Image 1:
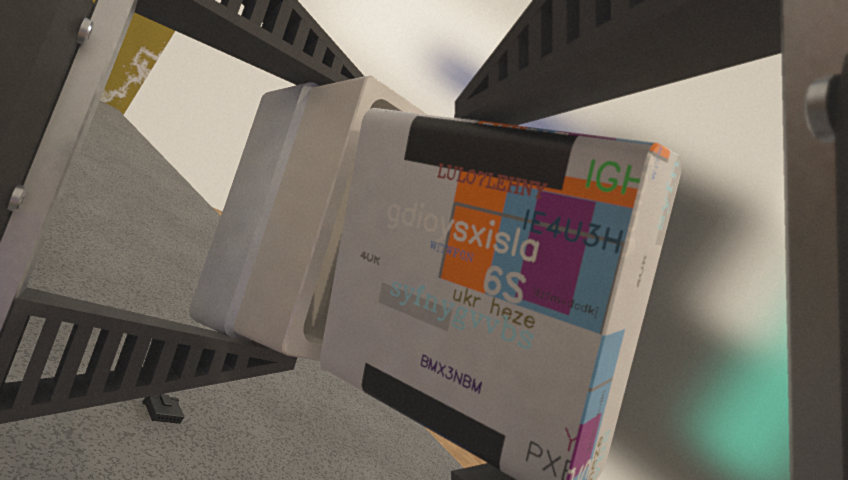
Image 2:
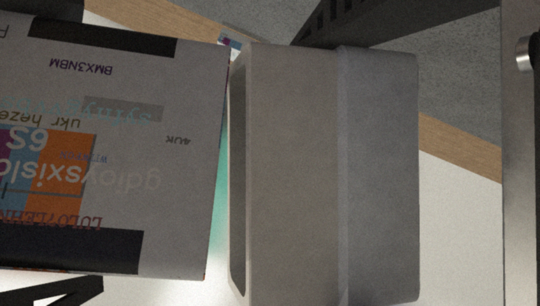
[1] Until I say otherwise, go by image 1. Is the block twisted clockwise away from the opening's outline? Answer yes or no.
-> No

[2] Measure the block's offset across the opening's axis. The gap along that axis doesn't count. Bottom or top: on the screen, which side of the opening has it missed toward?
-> bottom

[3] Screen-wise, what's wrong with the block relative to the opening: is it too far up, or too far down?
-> It's too far down on the screen.

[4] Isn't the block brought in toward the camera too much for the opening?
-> Yes

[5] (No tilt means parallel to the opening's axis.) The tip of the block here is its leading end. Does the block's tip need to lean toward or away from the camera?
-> It needs to lean away from the camera.

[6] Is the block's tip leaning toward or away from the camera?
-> It's leaning toward the camera.

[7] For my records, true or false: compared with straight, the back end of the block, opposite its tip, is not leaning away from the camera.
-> False

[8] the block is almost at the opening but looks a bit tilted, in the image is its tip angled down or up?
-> its tip is angled up.

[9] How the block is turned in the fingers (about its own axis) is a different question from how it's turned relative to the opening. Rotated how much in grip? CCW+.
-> +1.8°
